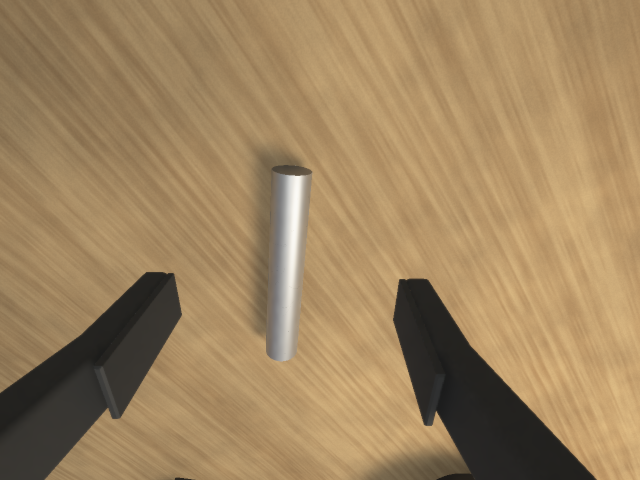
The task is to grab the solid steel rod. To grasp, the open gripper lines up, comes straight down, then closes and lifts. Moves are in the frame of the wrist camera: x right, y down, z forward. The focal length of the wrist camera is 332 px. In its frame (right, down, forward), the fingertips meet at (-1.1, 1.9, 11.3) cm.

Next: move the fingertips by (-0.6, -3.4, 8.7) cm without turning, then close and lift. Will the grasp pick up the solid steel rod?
Yes

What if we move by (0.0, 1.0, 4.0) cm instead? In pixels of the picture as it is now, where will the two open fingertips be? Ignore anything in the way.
(215, 301) and (375, 305)

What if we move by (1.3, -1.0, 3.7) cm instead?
(243, 259) and (406, 264)
